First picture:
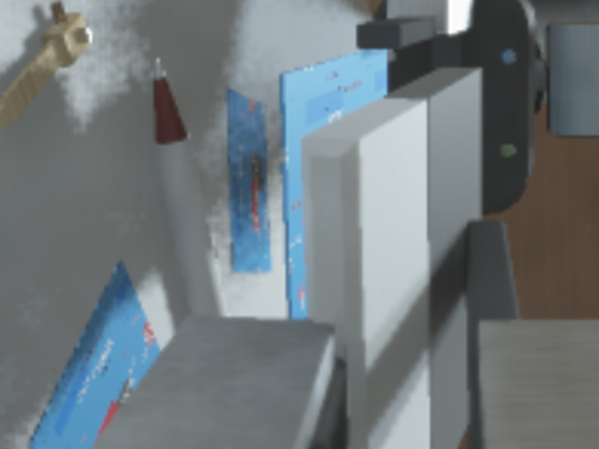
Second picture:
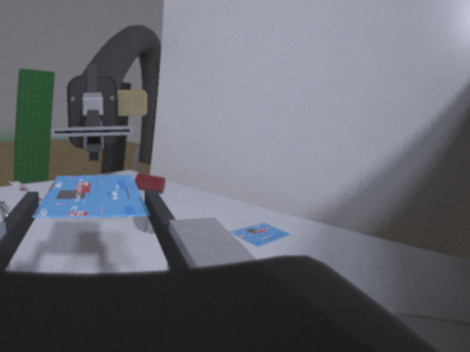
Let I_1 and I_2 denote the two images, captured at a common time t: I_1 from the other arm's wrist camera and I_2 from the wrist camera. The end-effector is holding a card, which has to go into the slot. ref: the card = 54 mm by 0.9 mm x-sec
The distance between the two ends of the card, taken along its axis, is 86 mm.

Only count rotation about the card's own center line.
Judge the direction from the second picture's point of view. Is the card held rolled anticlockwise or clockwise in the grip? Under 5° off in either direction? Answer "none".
none
